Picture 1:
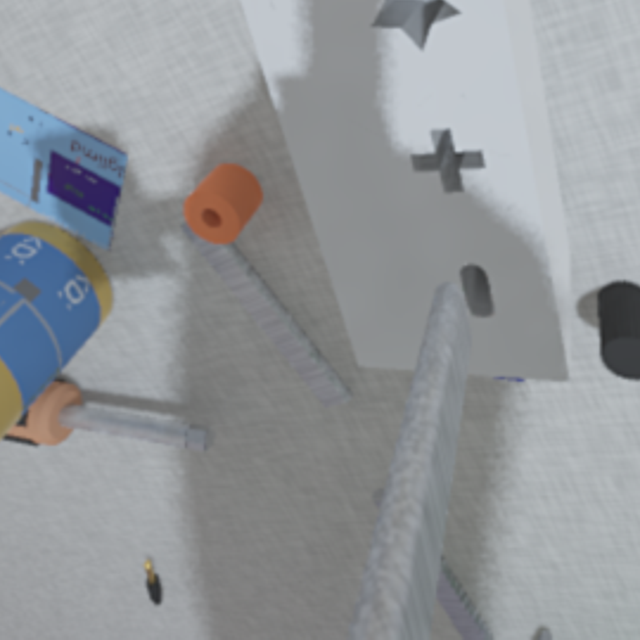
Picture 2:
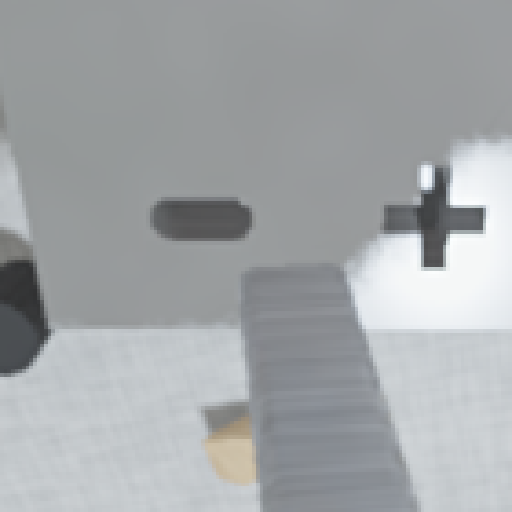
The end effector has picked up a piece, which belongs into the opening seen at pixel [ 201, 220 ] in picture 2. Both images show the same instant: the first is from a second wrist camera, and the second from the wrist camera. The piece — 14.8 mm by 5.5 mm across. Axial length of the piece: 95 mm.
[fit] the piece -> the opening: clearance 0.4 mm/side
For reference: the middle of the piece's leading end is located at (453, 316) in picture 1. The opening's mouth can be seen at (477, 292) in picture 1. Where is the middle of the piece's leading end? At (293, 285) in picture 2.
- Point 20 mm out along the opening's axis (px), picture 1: (464, 360)
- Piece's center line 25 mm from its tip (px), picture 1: (433, 418)
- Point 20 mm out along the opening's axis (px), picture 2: (182, 267)
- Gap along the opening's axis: 23.5 mm
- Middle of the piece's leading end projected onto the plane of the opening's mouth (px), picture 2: (301, 228)
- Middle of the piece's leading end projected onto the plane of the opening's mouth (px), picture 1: (470, 239)
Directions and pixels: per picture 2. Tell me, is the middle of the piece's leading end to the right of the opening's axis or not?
Yes
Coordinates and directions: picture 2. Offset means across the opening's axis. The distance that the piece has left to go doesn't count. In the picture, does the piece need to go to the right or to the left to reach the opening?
It needs to go to the left.
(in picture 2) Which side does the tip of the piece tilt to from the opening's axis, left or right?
Left
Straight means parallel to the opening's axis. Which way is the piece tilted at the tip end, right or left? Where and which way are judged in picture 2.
Left
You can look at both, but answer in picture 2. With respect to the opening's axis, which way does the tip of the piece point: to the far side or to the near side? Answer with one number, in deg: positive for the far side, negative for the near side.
-1
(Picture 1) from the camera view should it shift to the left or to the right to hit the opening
to the right
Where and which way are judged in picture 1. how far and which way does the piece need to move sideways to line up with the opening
3.8 mm right
